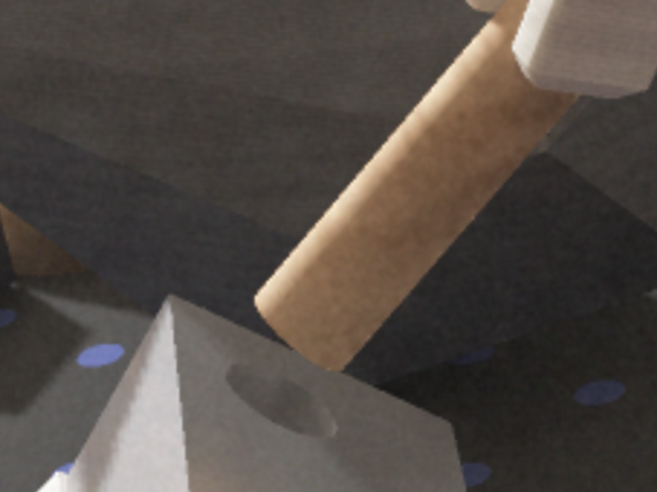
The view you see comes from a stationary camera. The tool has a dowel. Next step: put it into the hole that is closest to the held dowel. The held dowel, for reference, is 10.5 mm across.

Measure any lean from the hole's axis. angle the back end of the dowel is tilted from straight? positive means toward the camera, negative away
-4°
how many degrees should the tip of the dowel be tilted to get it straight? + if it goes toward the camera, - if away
-4°
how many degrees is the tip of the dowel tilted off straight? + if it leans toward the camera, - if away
+4°
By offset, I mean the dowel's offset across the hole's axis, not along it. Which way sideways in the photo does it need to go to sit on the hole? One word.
right
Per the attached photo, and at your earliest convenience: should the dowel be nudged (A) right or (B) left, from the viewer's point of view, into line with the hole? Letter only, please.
A
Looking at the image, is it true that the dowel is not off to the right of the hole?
Yes
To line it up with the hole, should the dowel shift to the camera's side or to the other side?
the other side
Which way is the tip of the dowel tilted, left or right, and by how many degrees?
Left, 10 degrees
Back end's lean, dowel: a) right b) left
a
